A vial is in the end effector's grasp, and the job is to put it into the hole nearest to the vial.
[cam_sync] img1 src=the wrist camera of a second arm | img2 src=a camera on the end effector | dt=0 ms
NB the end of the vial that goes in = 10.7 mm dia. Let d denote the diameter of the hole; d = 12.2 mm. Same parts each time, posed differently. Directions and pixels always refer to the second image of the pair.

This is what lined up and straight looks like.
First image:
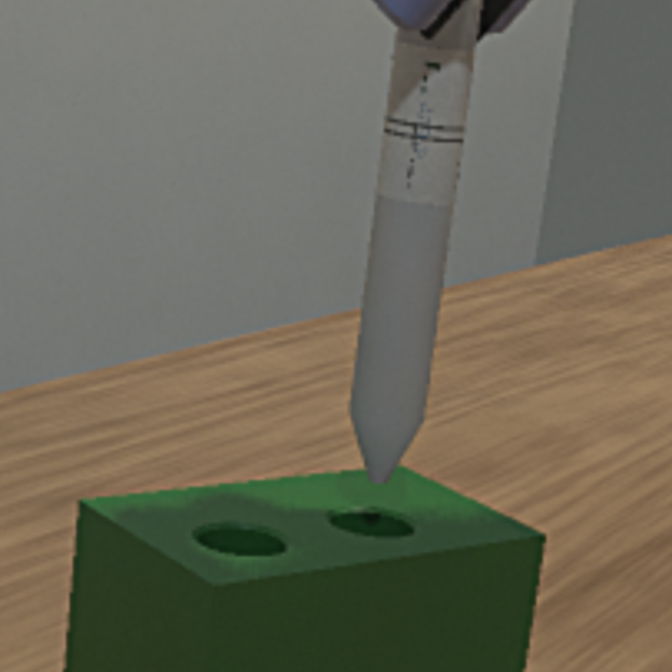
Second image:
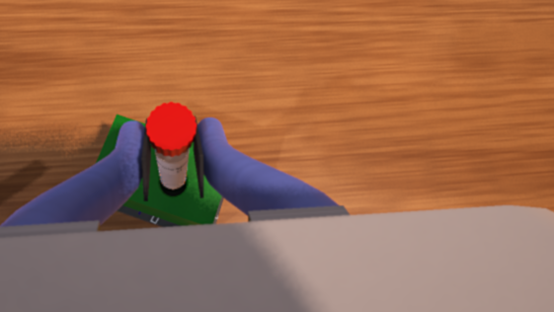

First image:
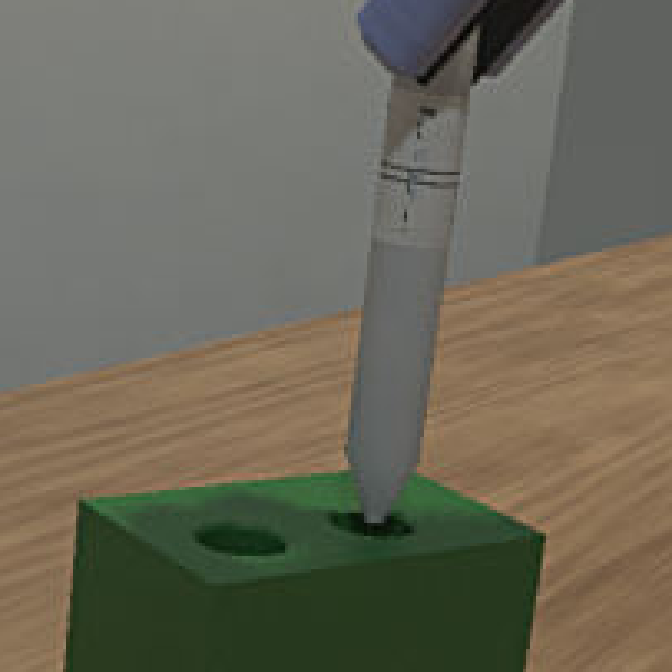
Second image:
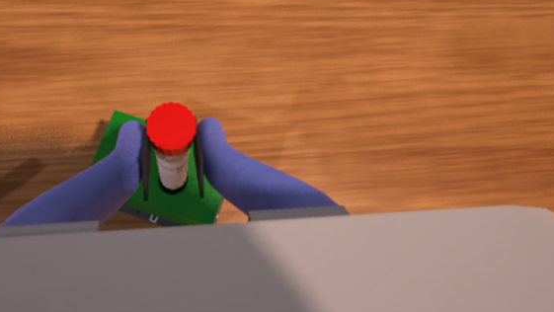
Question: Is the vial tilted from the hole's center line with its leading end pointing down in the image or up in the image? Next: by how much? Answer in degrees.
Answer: 0°
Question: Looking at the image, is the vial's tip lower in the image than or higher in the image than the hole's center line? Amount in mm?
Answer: Lower, 0.1 mm
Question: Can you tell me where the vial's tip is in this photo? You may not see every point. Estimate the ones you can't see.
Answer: (173, 179)

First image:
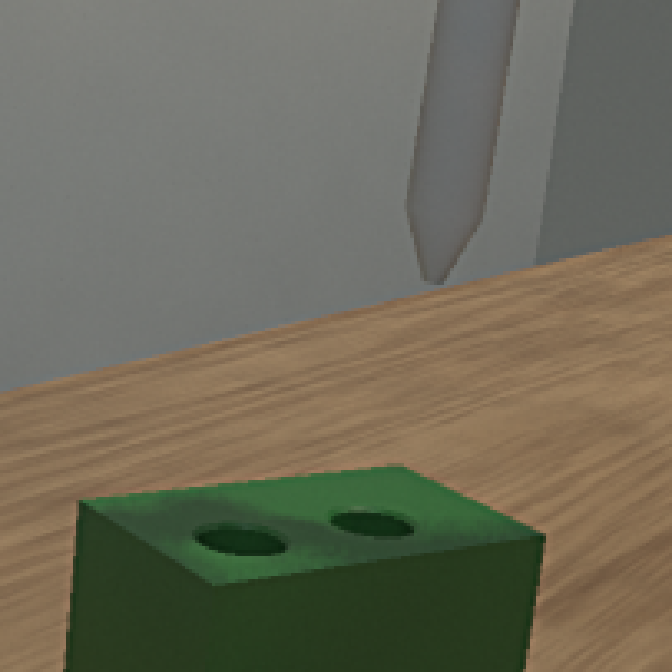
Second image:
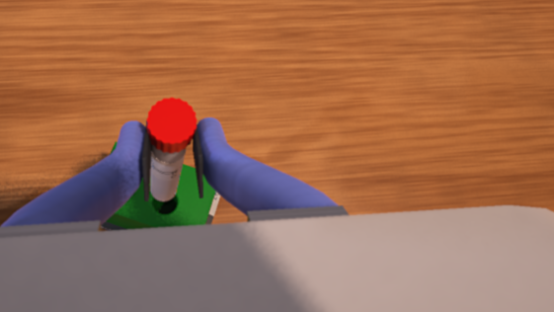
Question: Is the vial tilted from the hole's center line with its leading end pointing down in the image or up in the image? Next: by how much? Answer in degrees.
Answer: 0°
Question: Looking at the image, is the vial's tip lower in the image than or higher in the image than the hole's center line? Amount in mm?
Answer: Lower, 4.5 mm
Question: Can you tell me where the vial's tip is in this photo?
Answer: (163, 193)

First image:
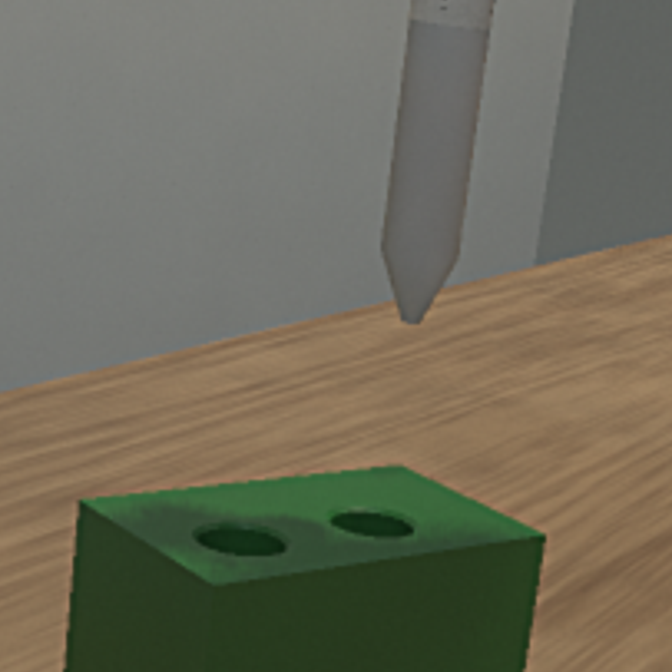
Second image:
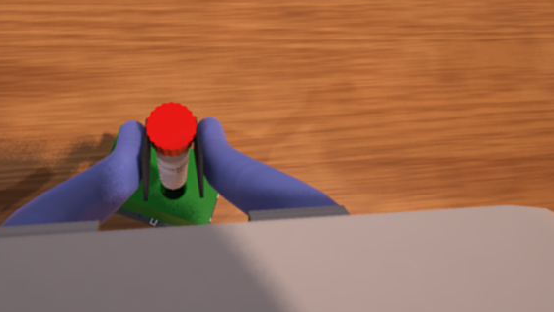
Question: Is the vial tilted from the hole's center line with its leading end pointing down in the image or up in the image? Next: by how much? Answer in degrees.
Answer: Up, 1°
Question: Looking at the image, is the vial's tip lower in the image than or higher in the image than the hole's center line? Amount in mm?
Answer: Lower, 2.3 mm
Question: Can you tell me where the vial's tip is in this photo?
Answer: (173, 179)

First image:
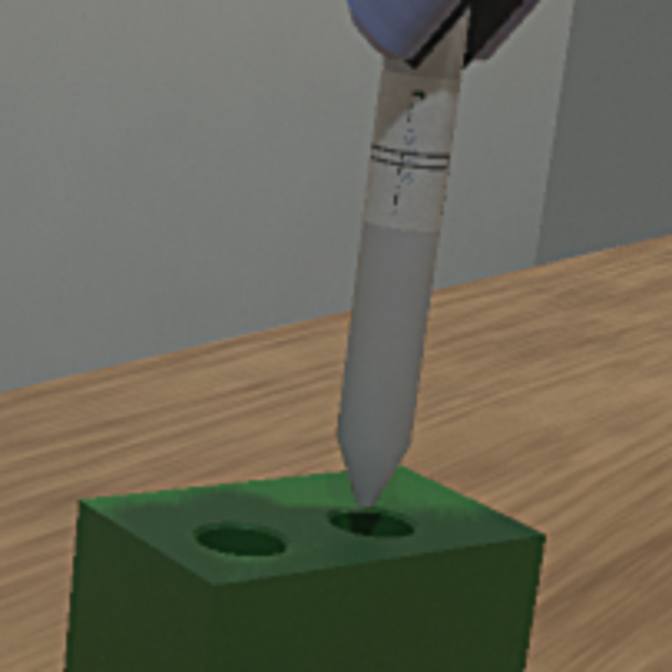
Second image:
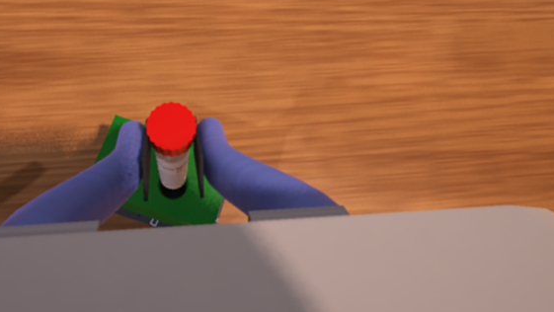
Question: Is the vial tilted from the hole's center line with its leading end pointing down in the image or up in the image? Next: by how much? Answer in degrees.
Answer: 0°
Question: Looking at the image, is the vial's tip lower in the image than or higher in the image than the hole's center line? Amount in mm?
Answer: Higher, 1.6 mm
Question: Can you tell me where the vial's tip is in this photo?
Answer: (173, 179)

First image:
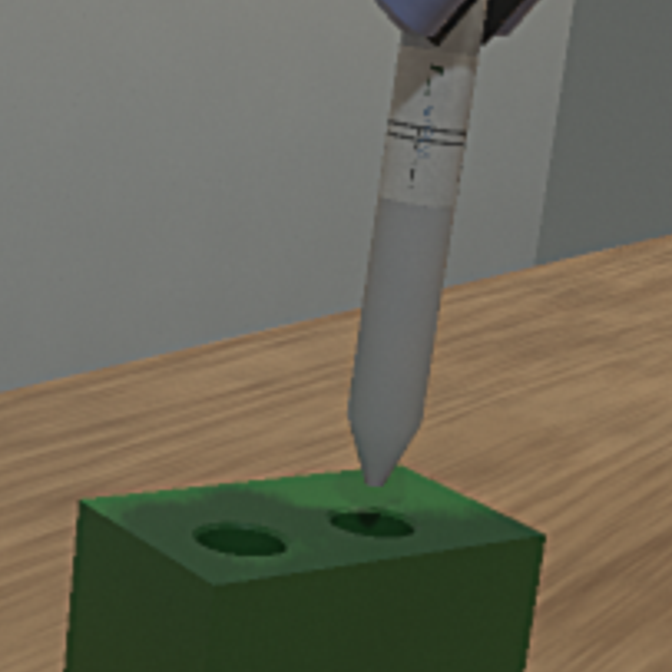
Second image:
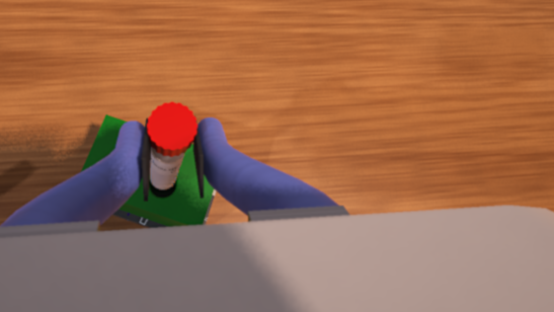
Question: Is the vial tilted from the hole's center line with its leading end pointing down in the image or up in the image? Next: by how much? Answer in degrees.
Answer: 0°
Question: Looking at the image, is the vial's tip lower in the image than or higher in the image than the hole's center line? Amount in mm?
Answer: Higher, 0.4 mm
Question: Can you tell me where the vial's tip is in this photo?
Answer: (162, 180)
